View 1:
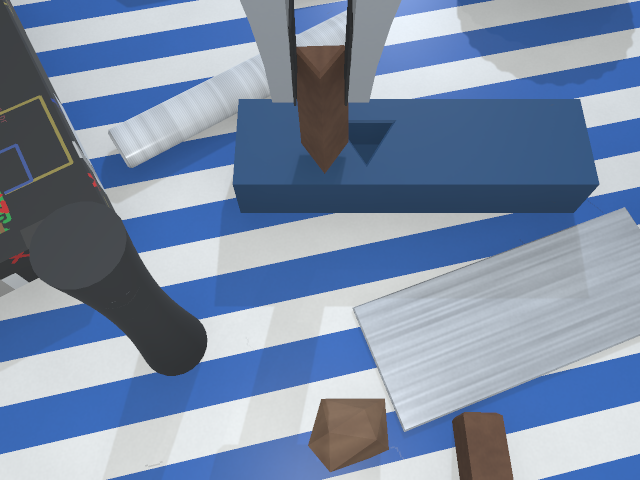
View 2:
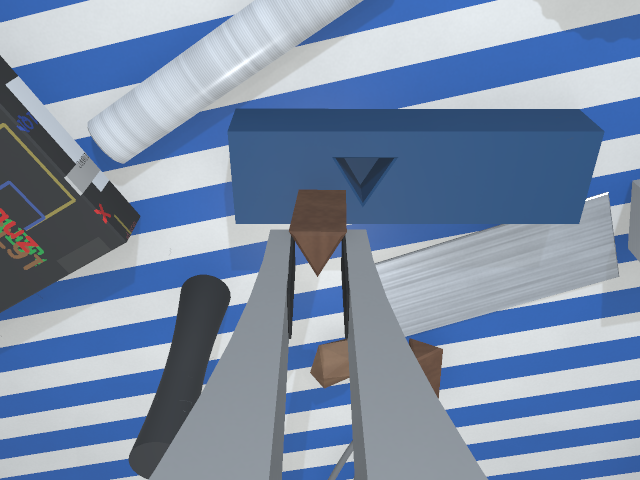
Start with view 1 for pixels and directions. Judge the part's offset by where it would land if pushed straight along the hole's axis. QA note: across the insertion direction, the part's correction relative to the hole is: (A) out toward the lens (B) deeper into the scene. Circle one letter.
B
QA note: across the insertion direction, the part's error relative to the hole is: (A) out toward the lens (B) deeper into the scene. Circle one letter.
A
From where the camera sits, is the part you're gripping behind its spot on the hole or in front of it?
In front
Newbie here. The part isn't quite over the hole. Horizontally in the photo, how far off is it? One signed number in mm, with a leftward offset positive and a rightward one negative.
+11 mm
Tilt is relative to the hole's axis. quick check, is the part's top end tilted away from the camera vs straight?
yes
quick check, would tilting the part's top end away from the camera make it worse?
yes
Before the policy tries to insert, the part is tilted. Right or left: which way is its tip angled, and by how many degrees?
Right, 3 degrees
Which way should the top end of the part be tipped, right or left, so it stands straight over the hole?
It should be tipped right.
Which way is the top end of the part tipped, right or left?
It's tipped left.
